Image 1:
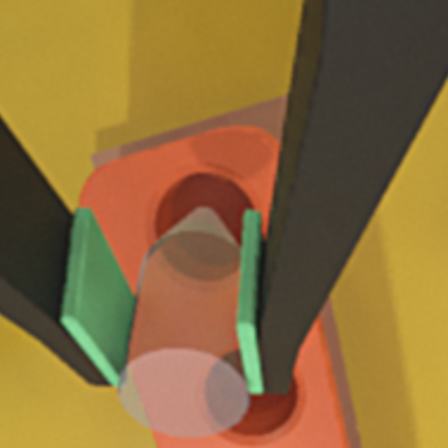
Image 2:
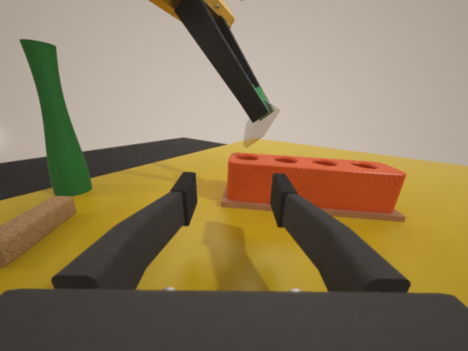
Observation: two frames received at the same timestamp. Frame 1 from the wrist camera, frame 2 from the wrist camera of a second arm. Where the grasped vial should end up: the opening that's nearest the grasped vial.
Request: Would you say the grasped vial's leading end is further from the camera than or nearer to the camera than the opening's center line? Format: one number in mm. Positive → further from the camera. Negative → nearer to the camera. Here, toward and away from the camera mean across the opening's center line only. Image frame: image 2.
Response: 2.3

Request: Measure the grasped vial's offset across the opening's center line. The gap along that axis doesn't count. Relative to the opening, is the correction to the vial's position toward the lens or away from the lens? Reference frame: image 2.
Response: Toward the lens

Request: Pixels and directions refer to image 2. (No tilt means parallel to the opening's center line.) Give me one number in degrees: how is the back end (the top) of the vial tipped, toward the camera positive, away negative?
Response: +6°

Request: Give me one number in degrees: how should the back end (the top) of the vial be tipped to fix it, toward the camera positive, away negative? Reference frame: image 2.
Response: -6°

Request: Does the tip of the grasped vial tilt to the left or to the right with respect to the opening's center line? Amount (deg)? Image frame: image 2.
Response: left, 27°

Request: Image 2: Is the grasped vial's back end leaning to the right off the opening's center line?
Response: yes
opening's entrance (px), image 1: [205, 229]
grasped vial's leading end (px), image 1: [204, 218]
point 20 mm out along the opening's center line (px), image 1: [193, 242]
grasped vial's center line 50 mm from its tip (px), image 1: [184, 388]
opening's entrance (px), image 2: [247, 156]
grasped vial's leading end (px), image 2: [245, 146]
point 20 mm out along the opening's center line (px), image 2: [248, 139]
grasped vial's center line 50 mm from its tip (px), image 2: [270, 105]
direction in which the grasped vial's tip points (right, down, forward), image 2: [-0.49, 0.77, 0.40]
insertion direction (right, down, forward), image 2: [-0.05, 0.94, 0.33]
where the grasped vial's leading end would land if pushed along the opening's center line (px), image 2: [244, 156]
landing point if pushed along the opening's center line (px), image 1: [210, 212]

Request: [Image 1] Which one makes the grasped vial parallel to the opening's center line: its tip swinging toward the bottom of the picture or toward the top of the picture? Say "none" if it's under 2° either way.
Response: down

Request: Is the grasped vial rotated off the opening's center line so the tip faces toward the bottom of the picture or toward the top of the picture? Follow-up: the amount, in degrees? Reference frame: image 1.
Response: up, 27°
